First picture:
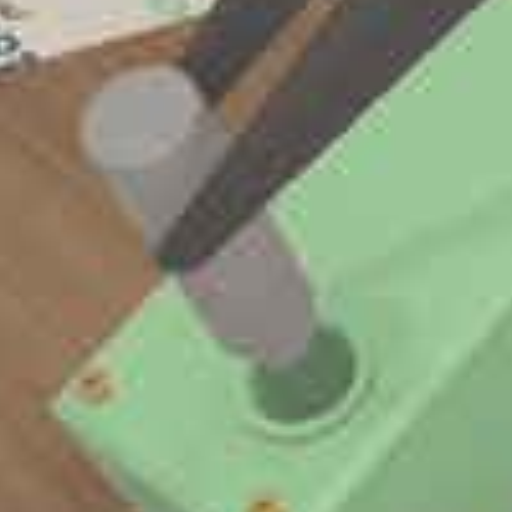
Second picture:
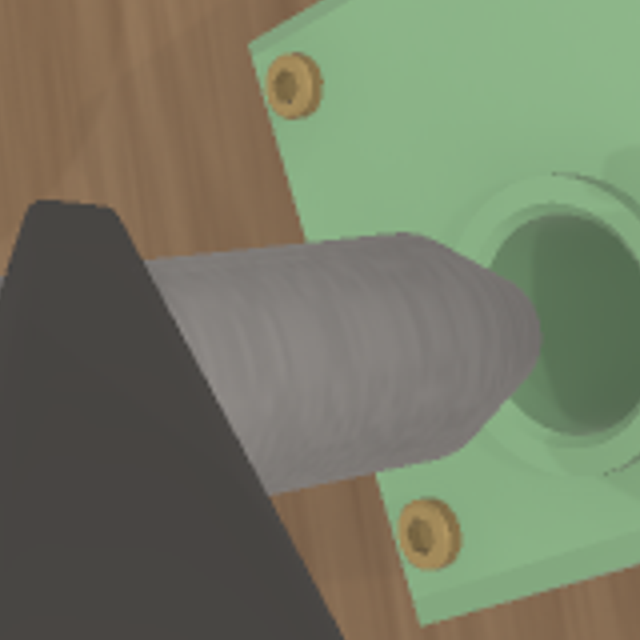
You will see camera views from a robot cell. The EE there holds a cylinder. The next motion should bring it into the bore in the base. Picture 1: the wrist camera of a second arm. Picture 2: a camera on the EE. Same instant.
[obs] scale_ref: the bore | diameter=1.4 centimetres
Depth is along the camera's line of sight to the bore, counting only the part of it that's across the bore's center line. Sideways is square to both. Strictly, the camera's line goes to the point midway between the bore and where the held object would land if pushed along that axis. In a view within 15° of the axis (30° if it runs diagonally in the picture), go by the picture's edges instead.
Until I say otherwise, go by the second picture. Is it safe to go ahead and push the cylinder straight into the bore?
Yes. It's lined up and straight, so guide it straight in.
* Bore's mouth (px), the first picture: [299, 370]
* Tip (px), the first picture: [284, 344]
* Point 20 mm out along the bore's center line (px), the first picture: [245, 285]
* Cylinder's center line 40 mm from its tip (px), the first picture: [165, 157]
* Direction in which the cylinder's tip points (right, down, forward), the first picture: [0.31, 0.54, 0.78]
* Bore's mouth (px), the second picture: [558, 325]
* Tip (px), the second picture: [498, 332]
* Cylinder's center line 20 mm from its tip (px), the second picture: [266, 369]
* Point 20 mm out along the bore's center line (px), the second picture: [340, 359]
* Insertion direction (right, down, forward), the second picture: [0.74, 0.01, 0.67]
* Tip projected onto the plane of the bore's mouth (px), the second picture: [559, 322]
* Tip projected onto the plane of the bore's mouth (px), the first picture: [299, 369]
